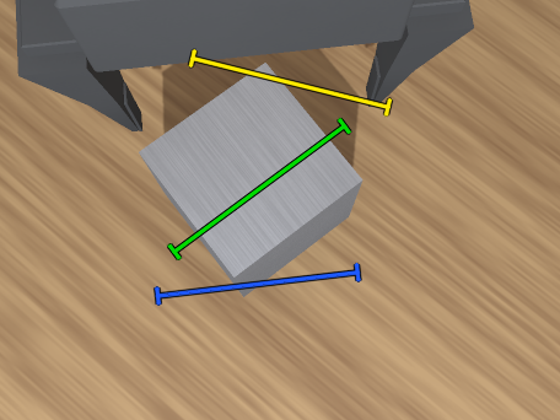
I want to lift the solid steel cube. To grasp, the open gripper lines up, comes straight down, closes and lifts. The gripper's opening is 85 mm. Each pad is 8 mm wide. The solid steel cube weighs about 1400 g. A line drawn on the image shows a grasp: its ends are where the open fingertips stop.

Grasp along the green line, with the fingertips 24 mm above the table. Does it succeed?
Yes.
